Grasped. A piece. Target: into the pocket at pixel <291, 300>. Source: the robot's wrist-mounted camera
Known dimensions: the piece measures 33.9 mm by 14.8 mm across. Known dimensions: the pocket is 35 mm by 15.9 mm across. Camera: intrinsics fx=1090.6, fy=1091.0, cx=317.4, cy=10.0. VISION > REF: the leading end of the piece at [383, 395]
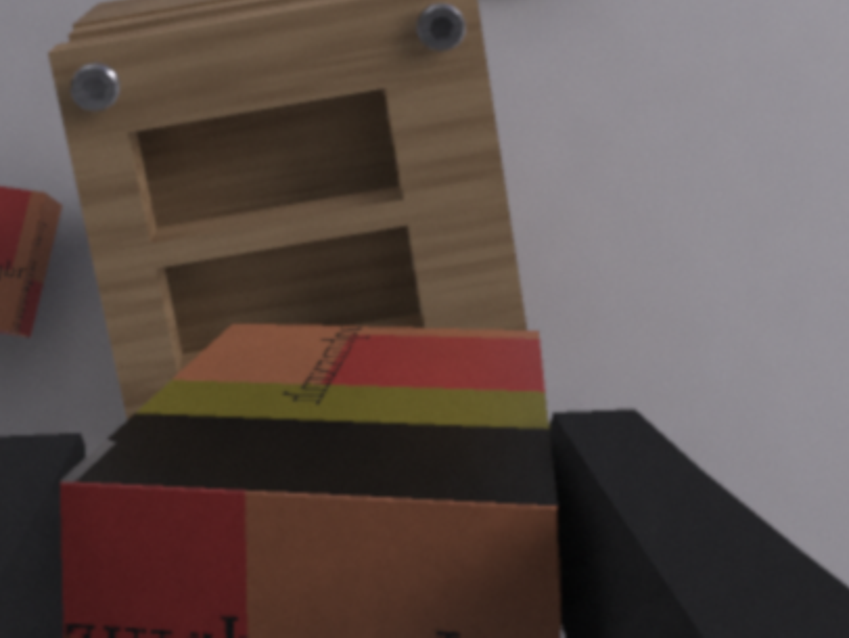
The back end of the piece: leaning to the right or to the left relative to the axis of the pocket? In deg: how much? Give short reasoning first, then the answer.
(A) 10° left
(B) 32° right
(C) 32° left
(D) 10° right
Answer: Leading end at [383, 395]
30 mm back along its center line: [342, 501]
If it were straight, that would be at [412, 578]
The difference has a component of 64.9 px to the left
At about 12.06 px/mm, that's 64.9 / 12.06 = 5.4 mm
Its back end leans asin(5.4 / 30) = 10° that way, so its leading end points to the right
Final answer: A
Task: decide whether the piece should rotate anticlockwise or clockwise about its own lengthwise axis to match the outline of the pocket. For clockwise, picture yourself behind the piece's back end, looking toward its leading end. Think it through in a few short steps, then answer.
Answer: Across its leading end, its midline runs from [234, 390] to [541, 400]
Matched to the pocket, that would run from [235, 410] to [539, 378]
So it's rolled about 8° clockwise
Final answer: Anticlockwise
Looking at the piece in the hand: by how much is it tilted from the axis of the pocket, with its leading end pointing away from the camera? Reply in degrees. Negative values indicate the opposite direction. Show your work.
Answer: Leading end at [383, 395]
30 mm back along its center line: [342, 501]
If it were straight, that would be at [412, 578]
The difference has a component of 72.4 px nearer to the camera
At about 10.98 px/mm, that's 72.4 / 10.98 = 6.6 mm
Its back end leans asin(6.6 / 30) = 13° that way, so its leading end points further from the camera
Final answer: 13
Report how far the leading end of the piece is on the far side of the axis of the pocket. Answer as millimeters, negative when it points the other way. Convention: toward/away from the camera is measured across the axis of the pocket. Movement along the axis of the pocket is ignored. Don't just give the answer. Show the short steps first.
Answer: Leading end at [383, 395], pocket at [291, 300]
Gap along the axis ≈ 30.7 mm
Pushed straight in, it lands at [366, 282]
Its miss has a component of 12.2 px nearer to the camera
Scale that way ≈ 6.87 px/mm
Offset = 12.2 / 6.87 = 1.8 mm
Final answer: -1.8
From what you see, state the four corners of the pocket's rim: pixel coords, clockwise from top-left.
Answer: [155, 268], [407, 224], [425, 332], [177, 375]
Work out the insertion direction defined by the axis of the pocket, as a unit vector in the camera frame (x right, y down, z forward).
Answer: [-0.02, -0.16, 0.99]
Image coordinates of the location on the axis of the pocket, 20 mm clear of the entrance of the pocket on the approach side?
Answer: [291, 370]
